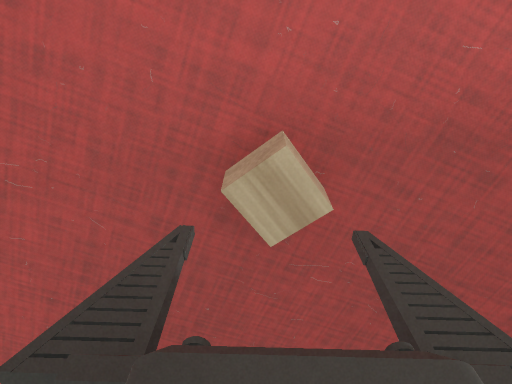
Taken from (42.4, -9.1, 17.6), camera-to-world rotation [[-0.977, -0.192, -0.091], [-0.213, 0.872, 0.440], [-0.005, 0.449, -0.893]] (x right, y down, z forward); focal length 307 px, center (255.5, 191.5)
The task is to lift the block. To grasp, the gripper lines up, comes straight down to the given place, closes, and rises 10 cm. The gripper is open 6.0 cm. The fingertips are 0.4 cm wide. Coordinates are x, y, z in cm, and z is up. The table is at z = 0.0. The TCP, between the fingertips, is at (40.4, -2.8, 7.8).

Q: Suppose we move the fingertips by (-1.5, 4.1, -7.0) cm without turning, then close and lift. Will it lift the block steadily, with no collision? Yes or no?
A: No

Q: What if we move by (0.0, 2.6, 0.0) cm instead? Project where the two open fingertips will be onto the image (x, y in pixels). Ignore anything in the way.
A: (186, 281) and (330, 285)

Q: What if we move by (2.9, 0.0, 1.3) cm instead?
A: (99, 236) and (280, 241)

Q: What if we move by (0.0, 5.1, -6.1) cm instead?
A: (202, 242) and (297, 245)

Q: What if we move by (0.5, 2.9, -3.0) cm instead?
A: (188, 242) and (306, 246)

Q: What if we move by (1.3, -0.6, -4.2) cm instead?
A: (185, 167) and (307, 171)

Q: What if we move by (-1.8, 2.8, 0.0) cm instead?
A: (227, 292) and (368, 296)

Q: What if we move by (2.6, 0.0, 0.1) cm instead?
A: (125, 218) and (286, 223)

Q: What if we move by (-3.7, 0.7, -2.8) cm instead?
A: (280, 223) and (404, 227)
